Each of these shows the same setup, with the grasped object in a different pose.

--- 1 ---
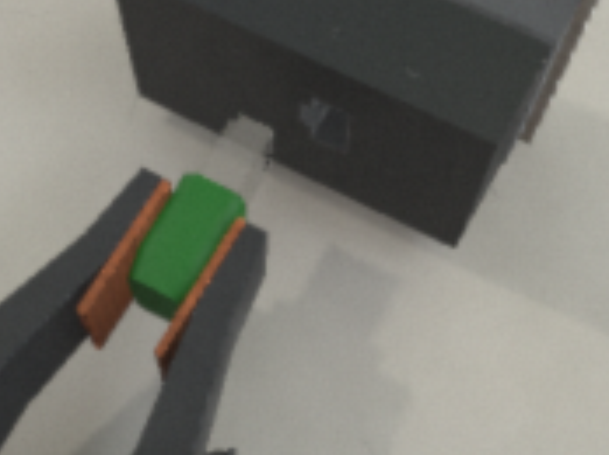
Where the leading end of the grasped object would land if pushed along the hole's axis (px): (281, 102)
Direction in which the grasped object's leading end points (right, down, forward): [0.48, -0.84, 0.25]

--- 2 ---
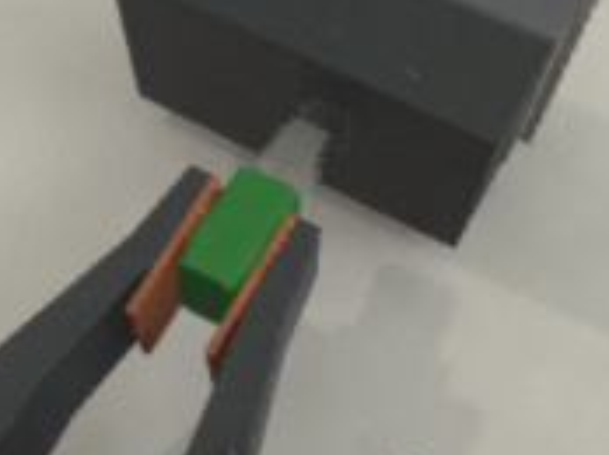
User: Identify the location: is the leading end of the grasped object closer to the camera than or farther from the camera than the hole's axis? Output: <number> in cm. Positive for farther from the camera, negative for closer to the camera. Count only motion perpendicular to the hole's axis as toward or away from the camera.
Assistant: -0.18
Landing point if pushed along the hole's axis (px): (325, 117)
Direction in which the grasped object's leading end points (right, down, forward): [0.48, -0.78, 0.40]

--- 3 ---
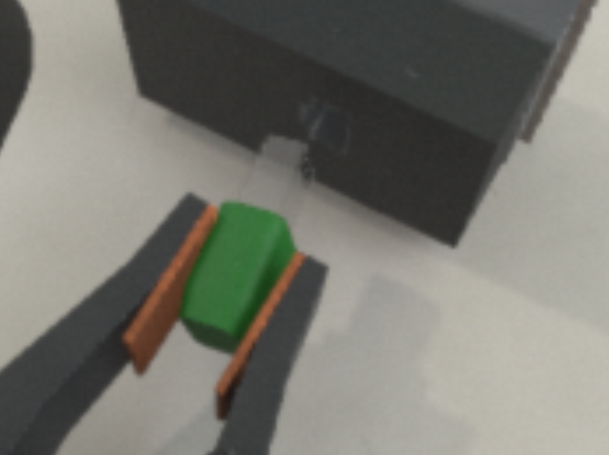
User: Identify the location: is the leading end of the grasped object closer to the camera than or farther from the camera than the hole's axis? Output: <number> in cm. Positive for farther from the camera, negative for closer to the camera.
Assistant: -0.20
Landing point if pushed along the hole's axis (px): (320, 113)
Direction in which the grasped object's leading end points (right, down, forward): [0.38, -0.90, 0.23]

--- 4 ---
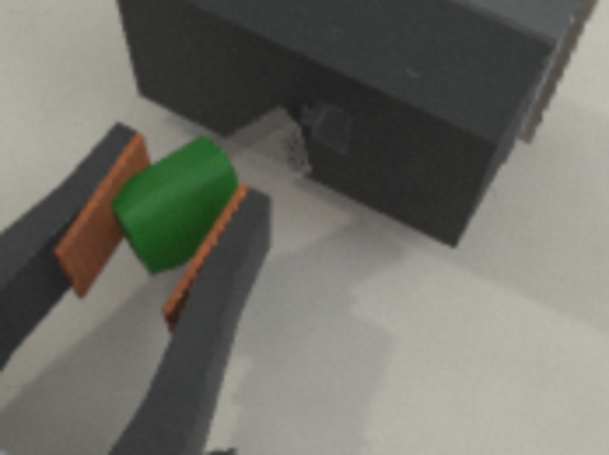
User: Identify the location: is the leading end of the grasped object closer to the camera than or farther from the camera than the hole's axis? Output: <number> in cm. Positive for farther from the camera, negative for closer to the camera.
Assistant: 0.55
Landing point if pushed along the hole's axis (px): (303, 127)
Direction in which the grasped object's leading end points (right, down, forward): [0.84, -0.53, 0.13]

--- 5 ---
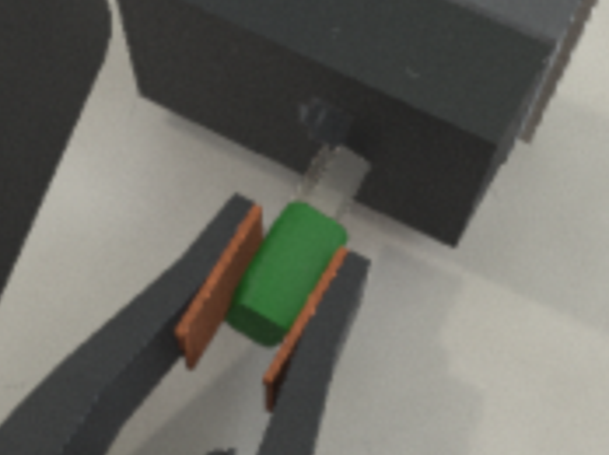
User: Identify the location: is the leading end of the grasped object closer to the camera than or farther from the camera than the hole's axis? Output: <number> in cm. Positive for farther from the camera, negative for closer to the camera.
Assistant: 0.42
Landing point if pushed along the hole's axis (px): (352, 154)
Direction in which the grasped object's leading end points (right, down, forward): [0.46, -0.84, 0.29]

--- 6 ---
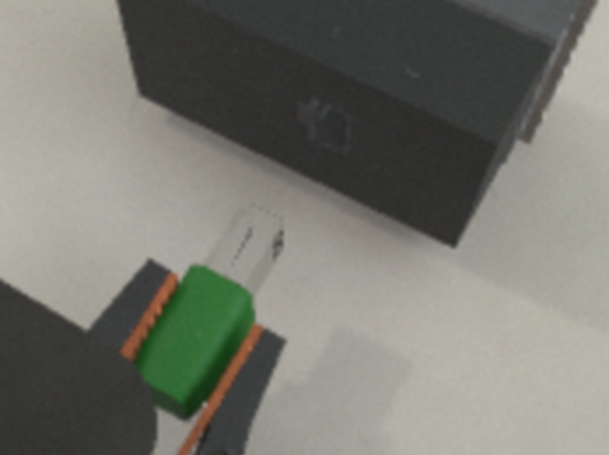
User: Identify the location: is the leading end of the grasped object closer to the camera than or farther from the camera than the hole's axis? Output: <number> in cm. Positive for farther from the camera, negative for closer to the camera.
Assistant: 0.01
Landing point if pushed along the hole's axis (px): (329, 126)
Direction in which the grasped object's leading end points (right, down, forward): [0.50, -0.83, 0.26]

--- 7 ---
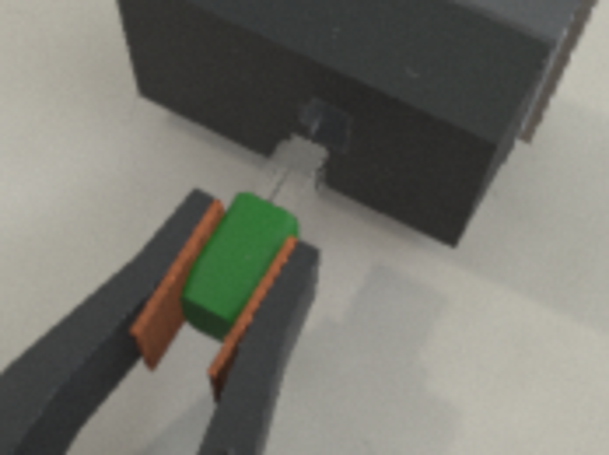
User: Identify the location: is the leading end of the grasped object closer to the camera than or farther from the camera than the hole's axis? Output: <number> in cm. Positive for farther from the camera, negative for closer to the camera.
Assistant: 0.00
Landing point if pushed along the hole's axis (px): (329, 126)
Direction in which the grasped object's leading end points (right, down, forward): [0.49, -0.83, 0.26]

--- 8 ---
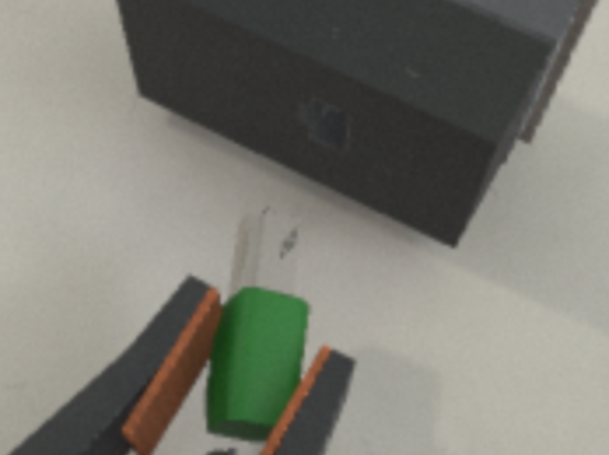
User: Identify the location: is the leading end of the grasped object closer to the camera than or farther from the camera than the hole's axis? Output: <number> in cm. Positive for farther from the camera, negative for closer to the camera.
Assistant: -0.39
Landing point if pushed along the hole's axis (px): (338, 119)
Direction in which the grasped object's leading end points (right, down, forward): [0.12, -0.95, 0.27]
